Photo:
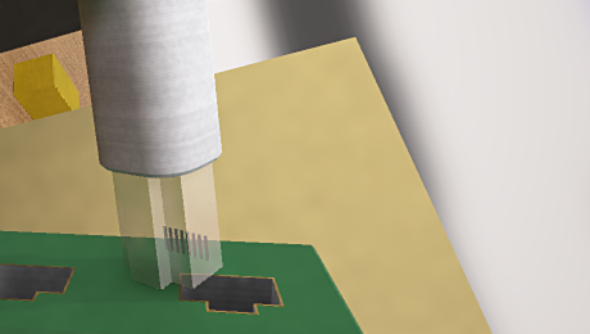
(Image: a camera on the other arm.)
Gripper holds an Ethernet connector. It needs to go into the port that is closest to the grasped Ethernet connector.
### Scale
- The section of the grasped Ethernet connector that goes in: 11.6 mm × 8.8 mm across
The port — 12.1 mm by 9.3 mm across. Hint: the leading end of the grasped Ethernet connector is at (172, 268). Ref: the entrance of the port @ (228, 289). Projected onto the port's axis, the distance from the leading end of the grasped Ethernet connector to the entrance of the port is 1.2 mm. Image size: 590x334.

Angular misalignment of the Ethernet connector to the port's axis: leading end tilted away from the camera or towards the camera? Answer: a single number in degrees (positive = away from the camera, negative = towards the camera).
3

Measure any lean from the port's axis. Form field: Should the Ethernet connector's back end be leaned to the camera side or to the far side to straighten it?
The back end should be leaned 3° to the far side.

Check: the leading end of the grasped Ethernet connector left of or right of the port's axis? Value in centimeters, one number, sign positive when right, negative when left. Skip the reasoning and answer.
-0.73

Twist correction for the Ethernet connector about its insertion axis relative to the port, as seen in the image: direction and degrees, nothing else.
counterclockwise 37°

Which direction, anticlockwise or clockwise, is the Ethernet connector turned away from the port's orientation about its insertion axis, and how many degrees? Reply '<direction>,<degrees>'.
clockwise,37

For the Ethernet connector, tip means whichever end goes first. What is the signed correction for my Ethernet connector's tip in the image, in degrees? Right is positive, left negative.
-7°

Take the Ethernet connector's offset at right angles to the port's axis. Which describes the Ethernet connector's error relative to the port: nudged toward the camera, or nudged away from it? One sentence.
It's nudged away from the camera.

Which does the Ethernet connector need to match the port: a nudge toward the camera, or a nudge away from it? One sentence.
It needs a nudge toward the camera.
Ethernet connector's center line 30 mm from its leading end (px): (146, 46)
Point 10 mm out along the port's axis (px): (230, 213)
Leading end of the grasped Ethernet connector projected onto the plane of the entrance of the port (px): (172, 277)
